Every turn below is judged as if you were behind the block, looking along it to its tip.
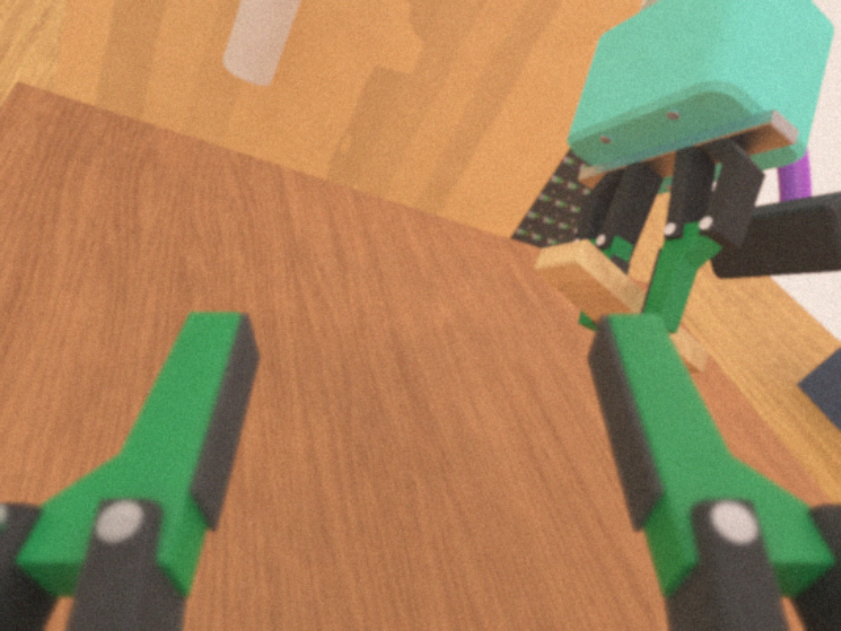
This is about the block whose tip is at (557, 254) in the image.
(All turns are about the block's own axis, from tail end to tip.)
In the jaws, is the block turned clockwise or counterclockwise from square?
clockwise
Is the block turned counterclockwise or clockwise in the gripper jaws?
clockwise
